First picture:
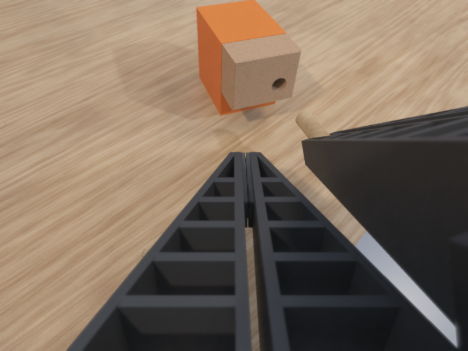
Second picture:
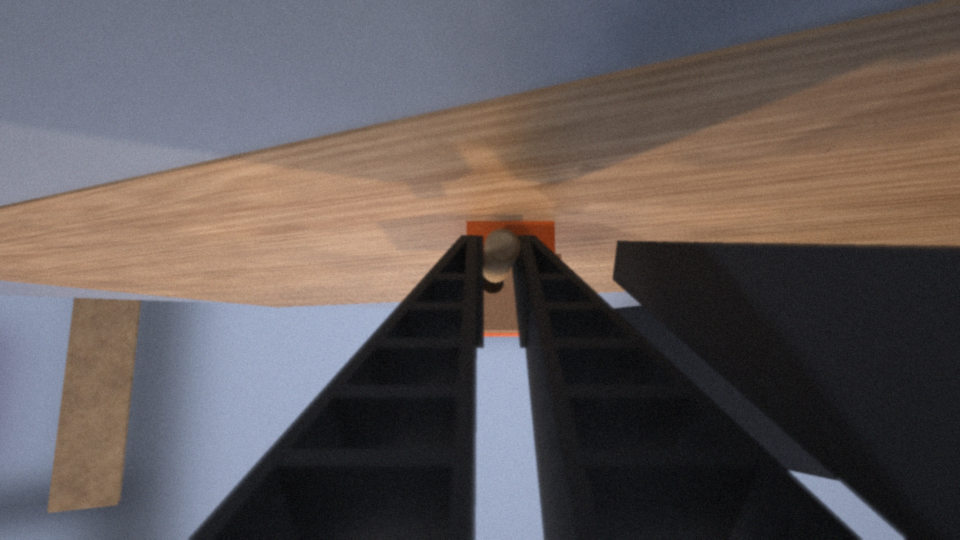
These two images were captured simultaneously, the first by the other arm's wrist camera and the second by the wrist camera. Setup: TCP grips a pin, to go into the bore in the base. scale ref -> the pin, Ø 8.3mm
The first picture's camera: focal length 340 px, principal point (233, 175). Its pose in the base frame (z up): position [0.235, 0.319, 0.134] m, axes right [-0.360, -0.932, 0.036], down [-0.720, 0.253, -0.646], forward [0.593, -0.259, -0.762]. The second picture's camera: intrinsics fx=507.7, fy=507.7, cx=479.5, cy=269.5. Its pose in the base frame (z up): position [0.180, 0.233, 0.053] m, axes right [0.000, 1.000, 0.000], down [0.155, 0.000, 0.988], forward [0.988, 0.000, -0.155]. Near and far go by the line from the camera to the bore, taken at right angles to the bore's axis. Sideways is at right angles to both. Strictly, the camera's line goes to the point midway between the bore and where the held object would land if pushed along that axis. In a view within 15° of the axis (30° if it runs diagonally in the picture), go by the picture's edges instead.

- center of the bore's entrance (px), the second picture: (492, 282)
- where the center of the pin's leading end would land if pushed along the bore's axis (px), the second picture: (493, 280)
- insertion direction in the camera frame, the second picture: [0.00, 0.16, 0.99]
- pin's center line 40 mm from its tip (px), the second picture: (500, 250)
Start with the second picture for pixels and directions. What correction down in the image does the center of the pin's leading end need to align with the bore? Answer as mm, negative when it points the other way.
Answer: 0.6
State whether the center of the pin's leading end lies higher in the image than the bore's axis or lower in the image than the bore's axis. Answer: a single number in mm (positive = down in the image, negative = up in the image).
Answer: -0.6
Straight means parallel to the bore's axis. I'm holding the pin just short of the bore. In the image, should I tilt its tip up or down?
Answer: Down
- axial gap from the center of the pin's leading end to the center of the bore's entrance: 26.0 mm
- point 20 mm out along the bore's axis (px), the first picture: (296, 107)
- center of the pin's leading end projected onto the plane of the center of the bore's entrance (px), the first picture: (278, 86)
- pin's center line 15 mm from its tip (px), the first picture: (317, 135)
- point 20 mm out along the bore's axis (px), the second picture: (494, 274)
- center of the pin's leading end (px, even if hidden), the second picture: (495, 269)
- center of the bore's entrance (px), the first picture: (279, 85)
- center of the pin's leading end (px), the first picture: (302, 116)
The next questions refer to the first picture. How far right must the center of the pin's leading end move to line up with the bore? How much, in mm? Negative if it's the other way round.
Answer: 0.5
